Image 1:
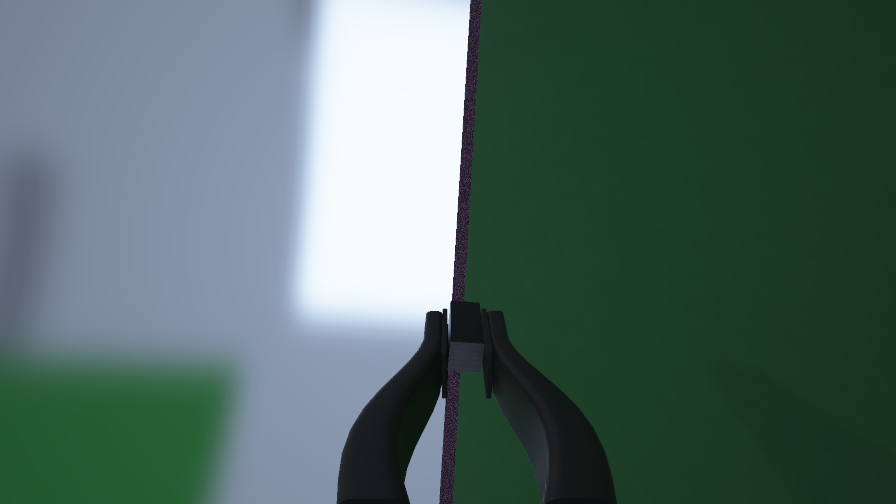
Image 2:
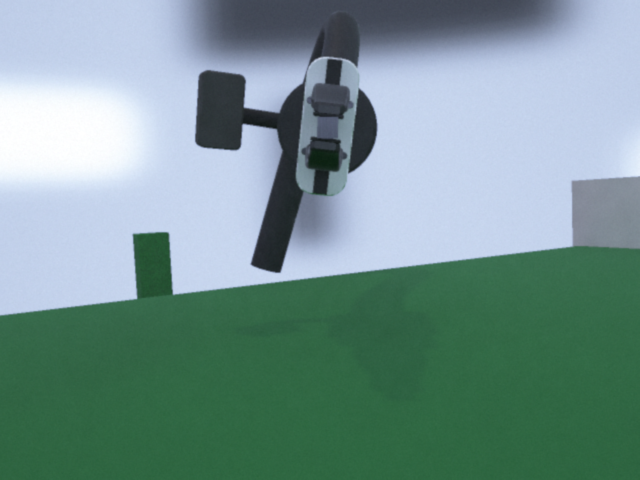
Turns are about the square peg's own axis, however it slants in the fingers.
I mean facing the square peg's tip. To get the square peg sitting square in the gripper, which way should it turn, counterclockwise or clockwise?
clockwise
